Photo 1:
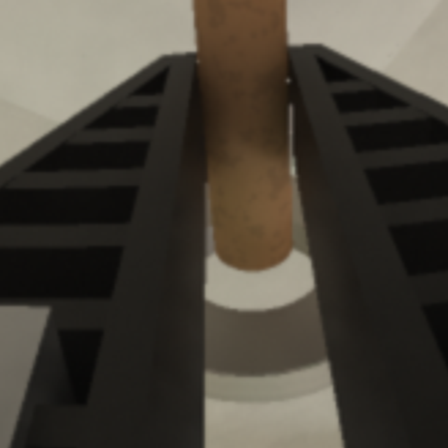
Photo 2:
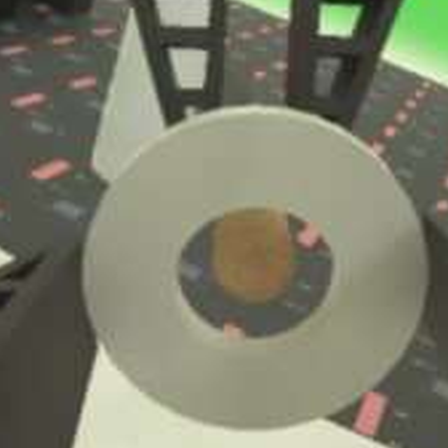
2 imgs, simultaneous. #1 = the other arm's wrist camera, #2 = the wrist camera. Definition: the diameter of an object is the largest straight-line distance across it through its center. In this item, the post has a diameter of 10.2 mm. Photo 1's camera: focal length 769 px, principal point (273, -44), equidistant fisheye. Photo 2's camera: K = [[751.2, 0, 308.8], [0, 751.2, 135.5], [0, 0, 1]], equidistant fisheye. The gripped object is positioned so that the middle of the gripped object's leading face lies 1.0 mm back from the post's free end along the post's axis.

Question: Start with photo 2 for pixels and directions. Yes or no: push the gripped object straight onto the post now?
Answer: Yes. It's lined up and straight, so slide it straight on.
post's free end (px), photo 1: (254, 252)
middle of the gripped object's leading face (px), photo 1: (254, 259)
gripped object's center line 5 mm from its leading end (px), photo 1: (256, 286)
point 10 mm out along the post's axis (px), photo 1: (257, 304)
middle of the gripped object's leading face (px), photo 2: (255, 268)
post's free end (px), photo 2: (254, 267)
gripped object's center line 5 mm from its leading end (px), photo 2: (256, 285)
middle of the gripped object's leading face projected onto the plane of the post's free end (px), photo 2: (254, 265)
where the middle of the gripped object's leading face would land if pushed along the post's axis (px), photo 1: (254, 253)
